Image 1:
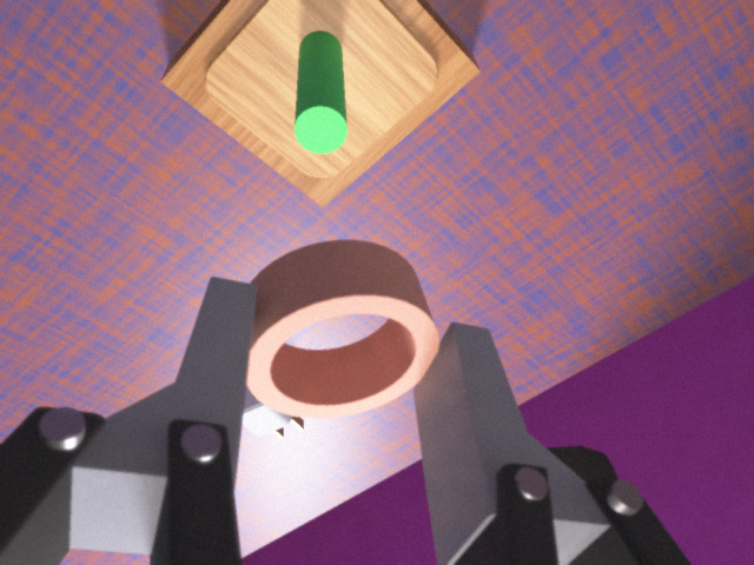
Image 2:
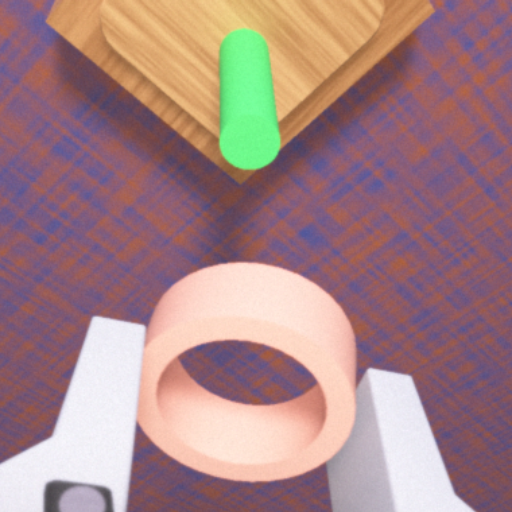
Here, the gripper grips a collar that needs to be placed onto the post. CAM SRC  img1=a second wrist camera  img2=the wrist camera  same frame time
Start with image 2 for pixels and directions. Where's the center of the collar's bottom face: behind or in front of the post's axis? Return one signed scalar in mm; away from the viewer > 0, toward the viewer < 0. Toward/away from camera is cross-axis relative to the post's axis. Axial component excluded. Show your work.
Image 2: leading end at (251, 348), post at (250, 142)
Image 1: leading end at (331, 306), post at (321, 130)
Let g be the gap along the axis, d the offset away from image 2's camera, and s the offset to the right in image 2
s ≈ -1.8 mm
In image 2 it looks 32.0 mm out along the axis: 0.48 g + 0.88 d + 0.01 s = 32.0
In image 1 it looks 31.3 mm out along the axis: 0.49 g - 0.87 d + 0.06 s = 31.3
Solving: g = 65.4 mm, d = 0.7 mm
Answer: +0.7
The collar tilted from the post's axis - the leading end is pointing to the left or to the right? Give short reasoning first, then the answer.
Leading end at (251, 348)
10 mm back along its center line: (243, 391)
If it were straight, that would be at (254, 395)
The difference has a component of 10.1 px to the left
At about 6.67 px/mm, that's 10.1 / 6.67 = 1.5 mm
Its rear end leans asin(1.5 / 10) = 9° that way, so its leading end points to the right
Answer: Right
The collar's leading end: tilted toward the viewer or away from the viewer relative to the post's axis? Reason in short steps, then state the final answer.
Leading end at (251, 348)
10 mm back along its center line: (243, 391)
If it were straight, that would be at (254, 395)
The difference has a component of 3.6 px toward the viewer
At about 4.51 px/mm, that's 3.6 / 4.51 = 0.8 mm
Its rear end leans asin(0.8 / 10) = 5° that way, so its leading end points away from the viewer
Answer: Away
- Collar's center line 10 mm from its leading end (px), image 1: (341, 348)
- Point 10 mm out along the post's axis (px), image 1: (321, 151)
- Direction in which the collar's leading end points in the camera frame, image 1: [-0.22, -0.71, 0.67]
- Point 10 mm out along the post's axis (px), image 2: (251, 165)
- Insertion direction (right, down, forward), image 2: [-0.07, -0.67, 0.74]
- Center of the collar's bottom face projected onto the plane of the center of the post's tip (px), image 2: (241, 145)
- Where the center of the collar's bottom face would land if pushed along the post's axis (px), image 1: (328, 128)
